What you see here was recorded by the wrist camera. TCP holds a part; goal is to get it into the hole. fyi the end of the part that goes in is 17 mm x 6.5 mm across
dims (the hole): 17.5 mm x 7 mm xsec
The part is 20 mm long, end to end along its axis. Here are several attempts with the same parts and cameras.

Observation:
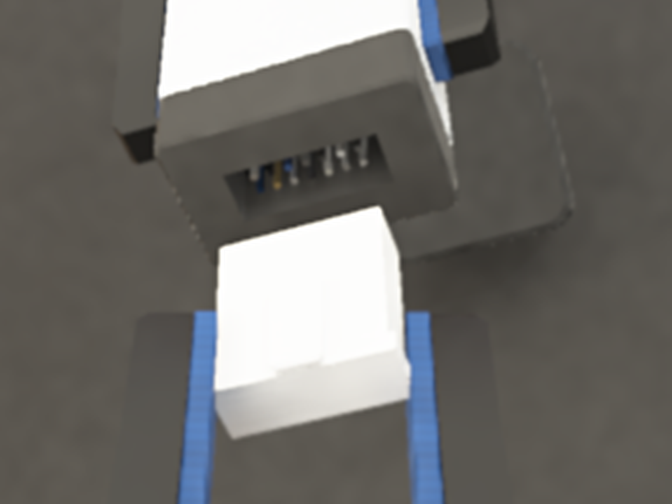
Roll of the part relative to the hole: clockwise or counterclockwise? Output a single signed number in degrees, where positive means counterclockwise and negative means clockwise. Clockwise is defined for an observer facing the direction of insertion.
0
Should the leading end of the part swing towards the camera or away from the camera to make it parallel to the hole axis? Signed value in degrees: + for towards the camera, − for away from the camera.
0
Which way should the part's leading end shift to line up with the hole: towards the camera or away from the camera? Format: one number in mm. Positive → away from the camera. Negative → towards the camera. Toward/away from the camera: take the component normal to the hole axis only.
0.0
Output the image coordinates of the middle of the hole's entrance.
(308, 178)

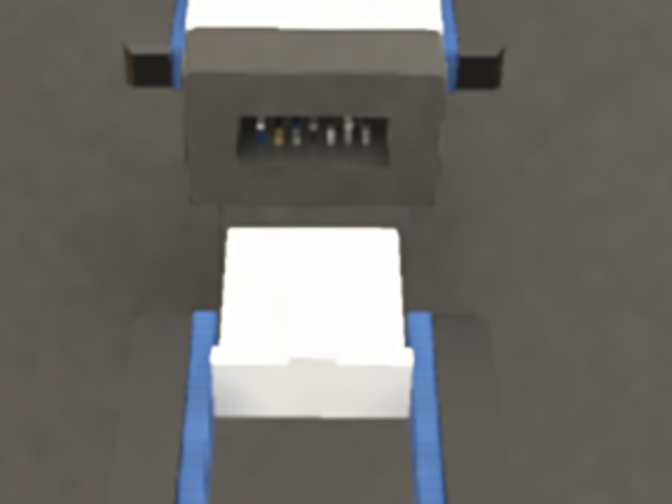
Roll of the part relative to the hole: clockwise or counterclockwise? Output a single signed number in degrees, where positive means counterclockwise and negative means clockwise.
0
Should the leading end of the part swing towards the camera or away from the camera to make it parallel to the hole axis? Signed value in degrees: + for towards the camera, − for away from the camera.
0
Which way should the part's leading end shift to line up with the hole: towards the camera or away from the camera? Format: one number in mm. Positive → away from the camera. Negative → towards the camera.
0.0
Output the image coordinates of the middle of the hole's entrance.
(313, 141)

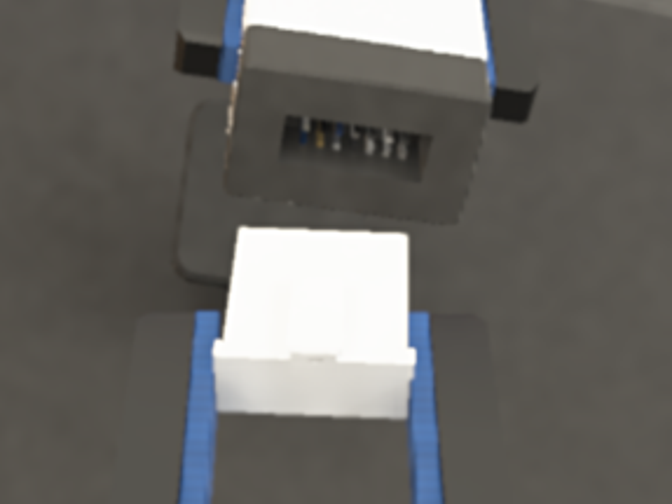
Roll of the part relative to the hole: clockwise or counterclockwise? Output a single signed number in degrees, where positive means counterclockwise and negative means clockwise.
8
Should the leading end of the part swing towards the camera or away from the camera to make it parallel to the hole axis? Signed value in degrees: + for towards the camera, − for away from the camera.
1
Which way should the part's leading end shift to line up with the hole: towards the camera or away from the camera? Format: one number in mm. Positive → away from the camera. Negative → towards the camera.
4.0
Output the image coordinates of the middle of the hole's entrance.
(354, 149)
